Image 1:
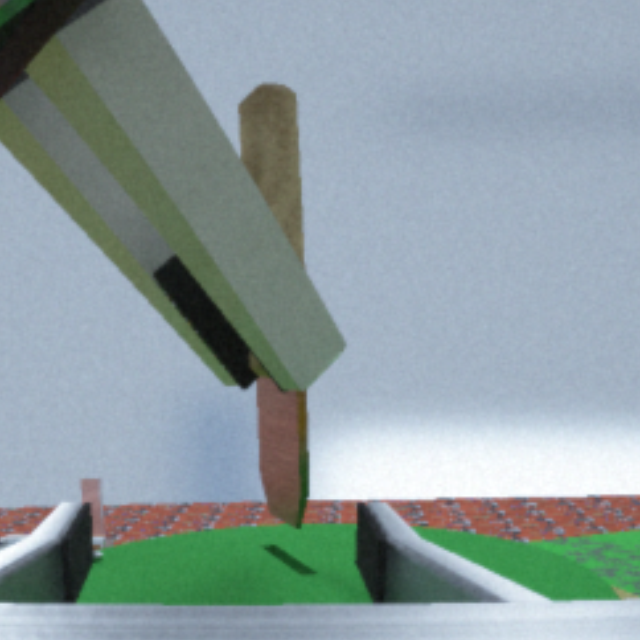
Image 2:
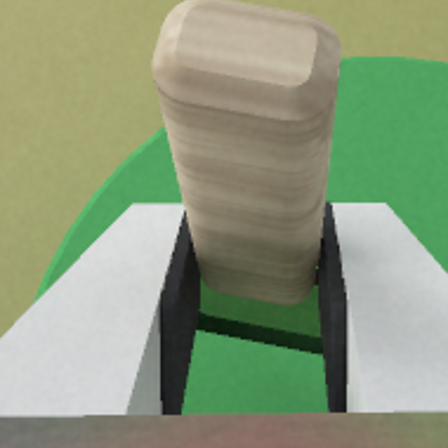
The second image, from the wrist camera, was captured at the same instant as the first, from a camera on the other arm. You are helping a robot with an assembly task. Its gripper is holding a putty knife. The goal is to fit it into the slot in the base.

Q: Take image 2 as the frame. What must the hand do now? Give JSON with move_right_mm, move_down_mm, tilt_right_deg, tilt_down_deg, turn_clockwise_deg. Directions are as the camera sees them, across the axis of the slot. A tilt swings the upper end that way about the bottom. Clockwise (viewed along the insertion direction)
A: {"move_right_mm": 0.0, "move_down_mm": -0.5, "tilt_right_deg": 0, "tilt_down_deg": 0, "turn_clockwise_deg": 0}
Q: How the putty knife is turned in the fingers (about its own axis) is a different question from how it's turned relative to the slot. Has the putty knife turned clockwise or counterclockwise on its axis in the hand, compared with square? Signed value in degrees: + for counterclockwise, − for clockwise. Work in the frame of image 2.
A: -12
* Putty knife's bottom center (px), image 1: (284, 520)
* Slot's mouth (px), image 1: (287, 559)
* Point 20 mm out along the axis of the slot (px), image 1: (284, 466)
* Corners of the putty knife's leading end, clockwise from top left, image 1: (269, 513), (274, 513), (301, 528), (296, 528)
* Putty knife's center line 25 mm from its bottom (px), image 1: (280, 402)
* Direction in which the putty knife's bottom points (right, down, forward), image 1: [0.04, 0.98, 0.20]
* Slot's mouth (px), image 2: (263, 332)
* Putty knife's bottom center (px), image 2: (262, 322)
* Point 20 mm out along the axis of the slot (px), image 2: (261, 300)
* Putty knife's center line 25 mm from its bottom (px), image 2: (260, 277)
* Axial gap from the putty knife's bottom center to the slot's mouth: 0.0085 m
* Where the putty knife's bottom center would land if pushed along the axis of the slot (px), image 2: (263, 335)
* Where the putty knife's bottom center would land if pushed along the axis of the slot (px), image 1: (286, 559)
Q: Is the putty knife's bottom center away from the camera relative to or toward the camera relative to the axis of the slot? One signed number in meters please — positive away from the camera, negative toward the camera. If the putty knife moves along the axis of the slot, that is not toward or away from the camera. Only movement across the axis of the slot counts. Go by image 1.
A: -0.0002
